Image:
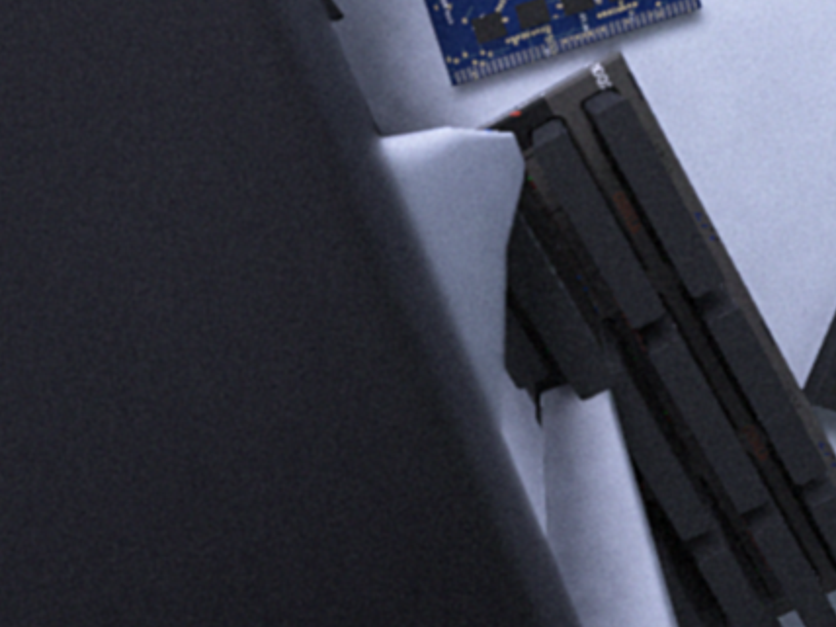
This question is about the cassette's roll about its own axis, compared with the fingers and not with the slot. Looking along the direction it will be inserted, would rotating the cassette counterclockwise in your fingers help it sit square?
No
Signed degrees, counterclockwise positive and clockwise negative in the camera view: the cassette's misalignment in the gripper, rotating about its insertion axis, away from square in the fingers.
9.4°
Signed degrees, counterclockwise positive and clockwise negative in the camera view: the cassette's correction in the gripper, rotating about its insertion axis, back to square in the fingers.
-9.4°
